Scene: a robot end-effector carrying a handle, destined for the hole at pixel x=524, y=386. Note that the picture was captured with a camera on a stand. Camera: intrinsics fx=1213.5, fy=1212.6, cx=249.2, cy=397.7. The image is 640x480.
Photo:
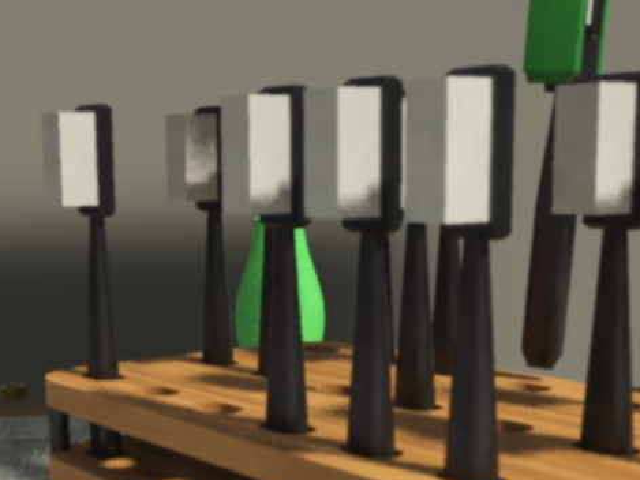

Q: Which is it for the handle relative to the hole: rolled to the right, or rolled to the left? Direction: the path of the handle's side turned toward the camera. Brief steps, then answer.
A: Across its leading end, its midline runs from [528, 366] to [551, 369]
Matched to the hole, that would run from [530, 366] to [550, 369]
So it's rolled about 13° to the right
Answer: right
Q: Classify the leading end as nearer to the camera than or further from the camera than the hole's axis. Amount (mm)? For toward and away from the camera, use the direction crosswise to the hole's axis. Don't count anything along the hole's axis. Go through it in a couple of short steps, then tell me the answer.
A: Leading end at [540, 367], hole at [524, 386]
Gap along the axis ≈ 3.0 mm
Pushed straight in, it lands at [539, 380]
Its miss has a component of 6.8 px further from the camera
Scale that way ≈ 0.78 px/mm
Offset = 6.8 / 0.78 = 8.7 mm
Answer: further, 8.7 mm
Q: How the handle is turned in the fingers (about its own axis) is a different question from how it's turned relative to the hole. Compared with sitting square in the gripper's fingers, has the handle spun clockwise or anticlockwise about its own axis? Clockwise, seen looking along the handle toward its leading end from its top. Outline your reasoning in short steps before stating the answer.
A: Across its leading end, its midline runs from [528, 366] to [551, 369]
Square in the fingers, that would run from [527, 366] to [553, 369]
So it's rolled about 15° clockwise
Answer: clockwise
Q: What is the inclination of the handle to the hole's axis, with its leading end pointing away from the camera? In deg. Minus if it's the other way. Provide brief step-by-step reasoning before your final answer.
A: If it were straight, the handle would be seen about 80° from end-on
It's seen about 84° from end-on
Its top leans 84 - 80 = 4° further from the camera, so its leading end points nearer to the camera
Answer: -4
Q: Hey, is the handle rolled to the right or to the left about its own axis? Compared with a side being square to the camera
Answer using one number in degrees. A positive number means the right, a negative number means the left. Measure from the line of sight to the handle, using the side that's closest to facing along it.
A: -28
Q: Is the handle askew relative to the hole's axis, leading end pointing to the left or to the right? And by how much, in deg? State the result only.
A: left, 4°
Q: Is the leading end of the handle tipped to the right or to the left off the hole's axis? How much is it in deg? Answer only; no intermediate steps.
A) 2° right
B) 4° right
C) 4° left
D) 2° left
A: C
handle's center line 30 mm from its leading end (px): [553, 237]
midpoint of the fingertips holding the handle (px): [561, 87]
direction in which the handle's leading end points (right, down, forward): [-0.07, 0.99, 0.14]
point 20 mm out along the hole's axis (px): [526, 298]
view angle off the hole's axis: 80°
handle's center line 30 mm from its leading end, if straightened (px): [544, 237]
